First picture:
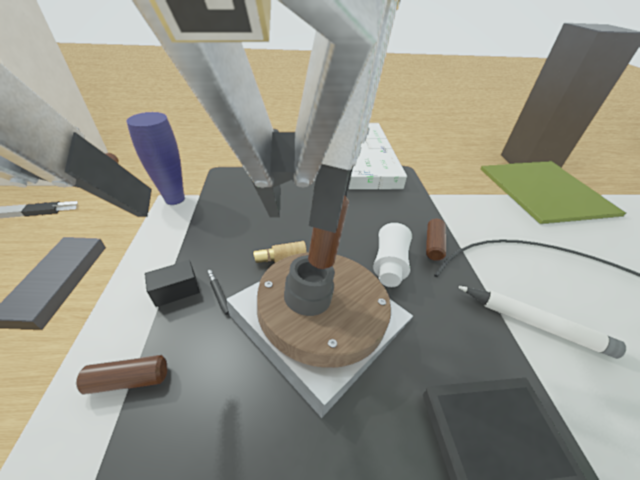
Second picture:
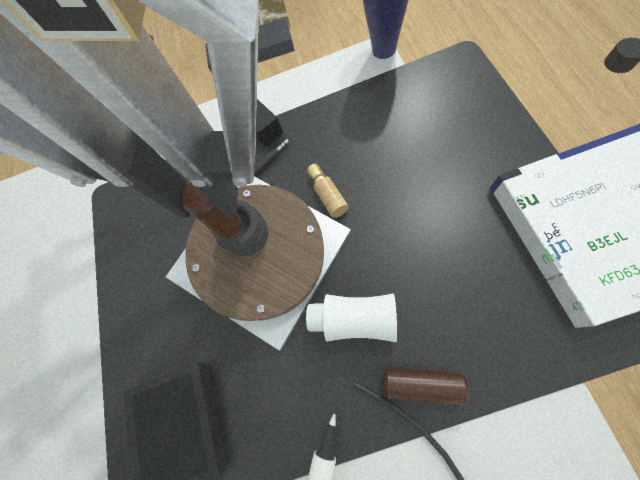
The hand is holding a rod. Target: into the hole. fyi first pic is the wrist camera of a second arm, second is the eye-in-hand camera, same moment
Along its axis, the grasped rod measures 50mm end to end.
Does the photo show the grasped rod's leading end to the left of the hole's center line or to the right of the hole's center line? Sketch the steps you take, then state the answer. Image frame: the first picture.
Tip at (321, 261), hole at (312, 269)
Gap along the axis ≈ 8.9 mm
Pushed straight in, it lands at (319, 271)
Its miss has a component of 7.0 px to the right
Scale that way ≈ 1.43 px/mm
Offset = 7.0 / 1.43 = 4.9 mm
=> Right
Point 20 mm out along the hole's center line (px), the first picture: (316, 247)
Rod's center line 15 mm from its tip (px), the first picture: (324, 244)
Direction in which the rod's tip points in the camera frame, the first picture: [-0.15, 0.81, 0.56]
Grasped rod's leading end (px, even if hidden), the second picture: (228, 225)
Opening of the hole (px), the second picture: (233, 221)
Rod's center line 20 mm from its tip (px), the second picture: (218, 214)
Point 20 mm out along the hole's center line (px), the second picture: (222, 211)
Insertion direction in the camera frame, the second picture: [0.03, 0.24, 0.97]
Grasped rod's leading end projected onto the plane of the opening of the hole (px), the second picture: (232, 228)
